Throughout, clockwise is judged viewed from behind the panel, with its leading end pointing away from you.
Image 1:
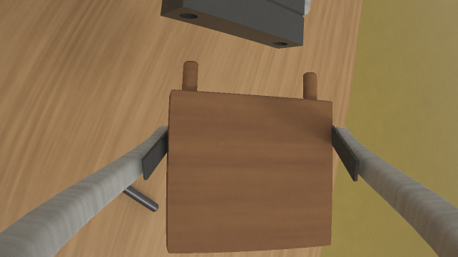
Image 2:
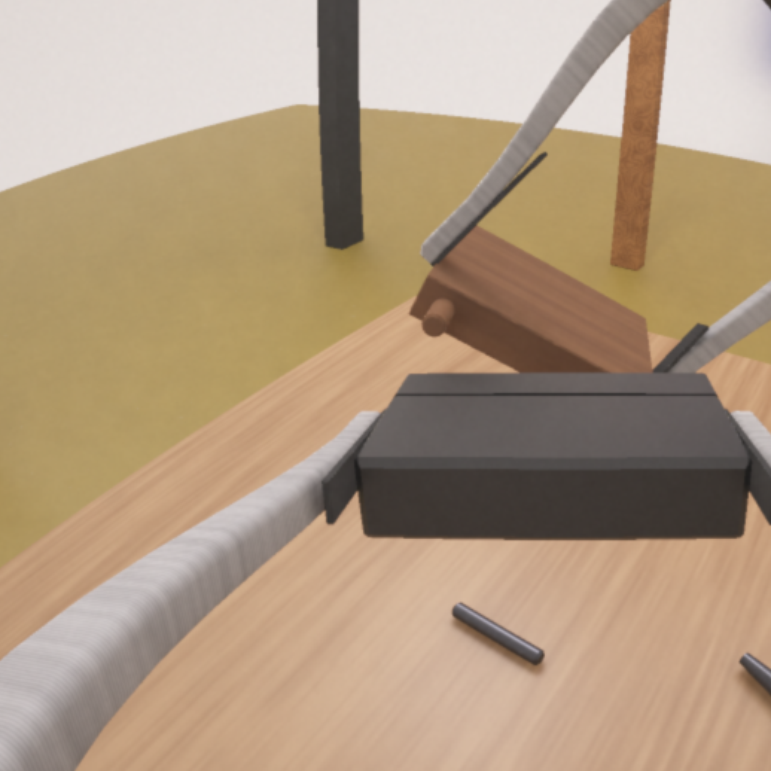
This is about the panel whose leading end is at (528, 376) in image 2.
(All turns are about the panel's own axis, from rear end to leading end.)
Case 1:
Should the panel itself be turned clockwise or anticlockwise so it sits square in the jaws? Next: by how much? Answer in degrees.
17° anticlockwise
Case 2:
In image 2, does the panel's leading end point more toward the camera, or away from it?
toward
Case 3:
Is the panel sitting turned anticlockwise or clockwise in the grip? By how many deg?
17° clockwise
